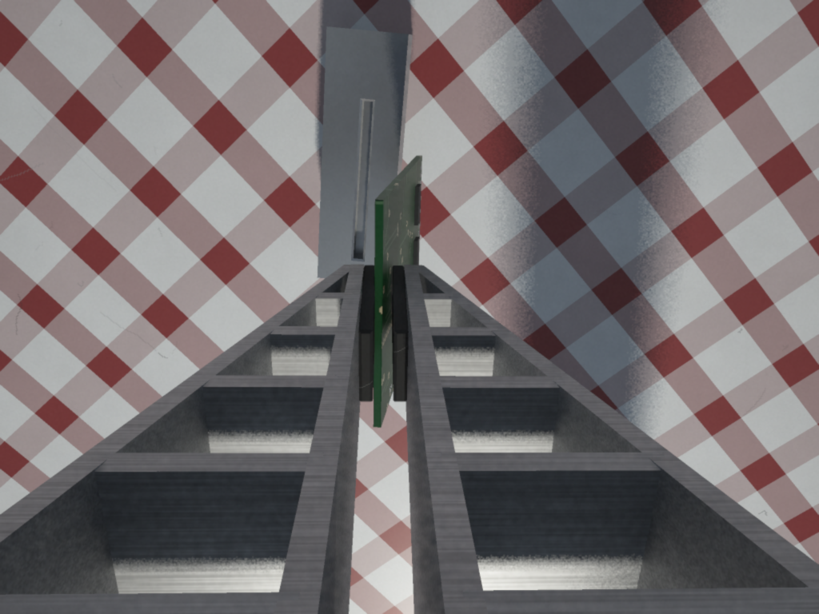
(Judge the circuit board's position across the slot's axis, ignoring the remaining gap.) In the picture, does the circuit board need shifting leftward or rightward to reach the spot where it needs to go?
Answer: It needs shifting leftward.
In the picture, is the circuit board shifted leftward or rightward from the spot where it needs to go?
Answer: It's shifted rightward.
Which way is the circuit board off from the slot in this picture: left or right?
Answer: right
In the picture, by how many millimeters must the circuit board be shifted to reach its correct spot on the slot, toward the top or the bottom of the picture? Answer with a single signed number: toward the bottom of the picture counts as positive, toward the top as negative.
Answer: -11.8 mm
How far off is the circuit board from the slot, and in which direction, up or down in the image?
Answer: 11.8 mm down
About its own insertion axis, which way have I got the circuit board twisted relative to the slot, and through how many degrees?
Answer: Counterclockwise, through 4 degrees.
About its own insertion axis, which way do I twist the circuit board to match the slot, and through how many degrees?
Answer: Clockwise, through 4 degrees.
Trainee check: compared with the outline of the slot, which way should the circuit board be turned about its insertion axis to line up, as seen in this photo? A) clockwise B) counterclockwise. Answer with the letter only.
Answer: A
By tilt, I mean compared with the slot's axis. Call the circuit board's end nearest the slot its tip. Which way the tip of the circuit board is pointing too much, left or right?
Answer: It points too much to the right.
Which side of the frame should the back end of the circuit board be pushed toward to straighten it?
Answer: Right
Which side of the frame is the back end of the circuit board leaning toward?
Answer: Left
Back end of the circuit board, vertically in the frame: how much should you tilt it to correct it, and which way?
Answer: 2°, down
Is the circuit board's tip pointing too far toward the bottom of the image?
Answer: Yes
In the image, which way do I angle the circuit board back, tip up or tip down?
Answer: Tip up
